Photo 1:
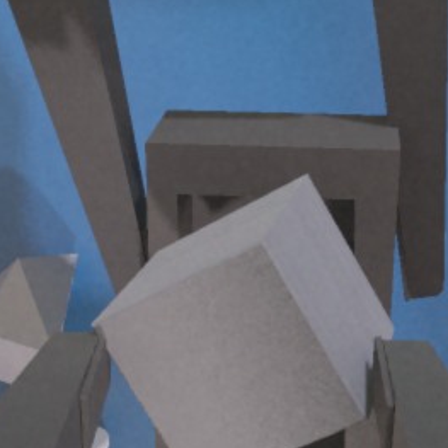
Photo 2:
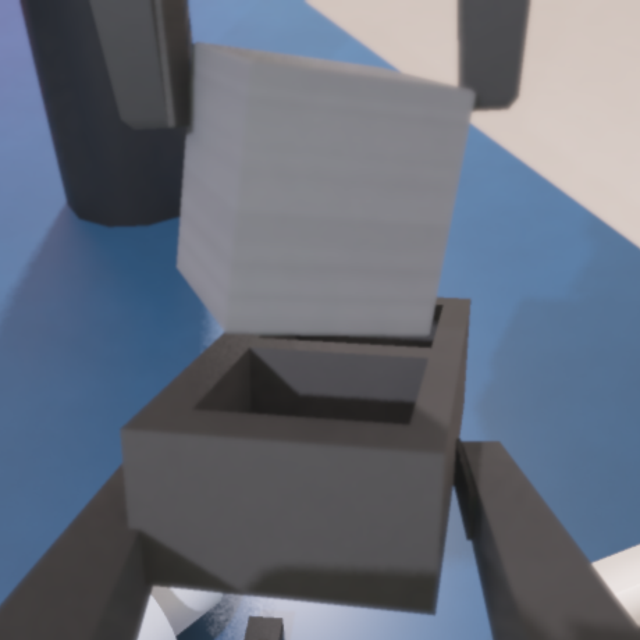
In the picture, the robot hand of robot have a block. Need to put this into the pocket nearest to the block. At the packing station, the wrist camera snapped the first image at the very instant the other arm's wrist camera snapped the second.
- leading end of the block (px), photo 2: (296, 302)
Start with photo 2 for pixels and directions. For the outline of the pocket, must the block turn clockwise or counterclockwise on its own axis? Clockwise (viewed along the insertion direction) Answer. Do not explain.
clockwise
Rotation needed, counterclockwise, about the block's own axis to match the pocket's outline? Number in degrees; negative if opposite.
-31
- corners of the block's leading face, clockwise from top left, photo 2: (176, 269), (351, 277), (428, 337), (224, 335)
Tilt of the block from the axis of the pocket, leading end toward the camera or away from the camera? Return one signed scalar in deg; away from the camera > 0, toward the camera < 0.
2
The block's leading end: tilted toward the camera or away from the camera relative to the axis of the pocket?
away
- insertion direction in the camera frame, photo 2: [-0.01, 0.93, 0.37]
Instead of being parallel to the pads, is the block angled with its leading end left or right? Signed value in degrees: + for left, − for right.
12
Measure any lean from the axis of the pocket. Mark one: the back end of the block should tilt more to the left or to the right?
left
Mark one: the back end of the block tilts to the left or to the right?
right
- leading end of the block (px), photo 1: (275, 288)
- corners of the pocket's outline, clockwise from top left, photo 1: (176, 194), (356, 199), (349, 362), (180, 354)
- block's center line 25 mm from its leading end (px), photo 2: (324, 84)
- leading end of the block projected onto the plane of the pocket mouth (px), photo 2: (297, 389)
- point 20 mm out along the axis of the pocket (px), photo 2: (320, 224)
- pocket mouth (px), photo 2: (320, 381)
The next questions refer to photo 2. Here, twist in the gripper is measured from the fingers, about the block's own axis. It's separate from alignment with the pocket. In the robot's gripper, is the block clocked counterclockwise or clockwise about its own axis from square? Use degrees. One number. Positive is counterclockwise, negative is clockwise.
32
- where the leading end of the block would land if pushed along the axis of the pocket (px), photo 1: (280, 258)
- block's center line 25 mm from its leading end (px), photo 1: (231, 364)
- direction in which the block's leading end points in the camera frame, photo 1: [0.23, -0.37, 0.90]
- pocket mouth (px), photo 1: (265, 280)
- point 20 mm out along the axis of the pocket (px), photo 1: (253, 337)
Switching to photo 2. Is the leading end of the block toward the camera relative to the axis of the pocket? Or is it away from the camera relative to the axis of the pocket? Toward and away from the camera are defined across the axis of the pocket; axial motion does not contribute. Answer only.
toward
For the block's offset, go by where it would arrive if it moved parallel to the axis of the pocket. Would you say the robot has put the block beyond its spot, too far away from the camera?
No
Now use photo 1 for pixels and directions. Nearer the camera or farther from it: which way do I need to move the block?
Farther from it.
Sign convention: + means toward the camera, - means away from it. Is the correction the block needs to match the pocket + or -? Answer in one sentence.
The correction is -.
